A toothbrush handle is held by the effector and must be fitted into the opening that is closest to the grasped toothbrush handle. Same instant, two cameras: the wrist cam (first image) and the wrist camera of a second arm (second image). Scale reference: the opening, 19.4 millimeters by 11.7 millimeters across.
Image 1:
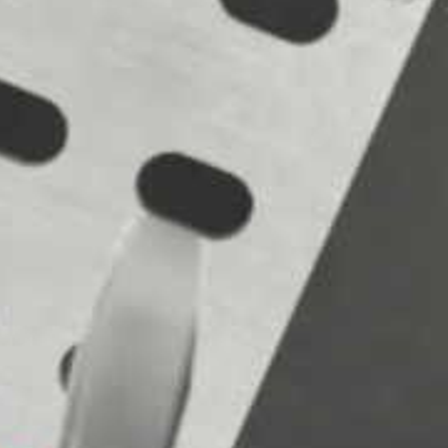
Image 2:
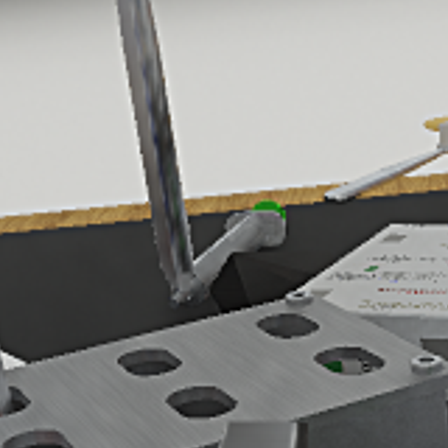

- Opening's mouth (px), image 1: (194, 196)
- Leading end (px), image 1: (167, 231)
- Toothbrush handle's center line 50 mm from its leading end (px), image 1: (128, 393)
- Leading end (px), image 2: (180, 286)
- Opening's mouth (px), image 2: (201, 401)
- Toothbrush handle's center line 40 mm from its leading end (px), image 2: (146, 80)
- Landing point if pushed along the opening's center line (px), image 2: (198, 397)
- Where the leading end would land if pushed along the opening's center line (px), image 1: (178, 185)
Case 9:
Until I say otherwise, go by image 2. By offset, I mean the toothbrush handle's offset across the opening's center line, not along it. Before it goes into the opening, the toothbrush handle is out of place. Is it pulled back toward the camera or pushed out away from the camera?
Pushed out
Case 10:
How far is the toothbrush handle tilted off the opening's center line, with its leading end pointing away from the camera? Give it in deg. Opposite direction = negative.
0
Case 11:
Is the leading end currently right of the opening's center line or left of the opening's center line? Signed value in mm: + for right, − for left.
-0.3
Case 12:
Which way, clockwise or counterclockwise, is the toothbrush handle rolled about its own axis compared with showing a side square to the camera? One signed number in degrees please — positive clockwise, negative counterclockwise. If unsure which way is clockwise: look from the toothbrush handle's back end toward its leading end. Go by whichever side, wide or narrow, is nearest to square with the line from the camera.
-18
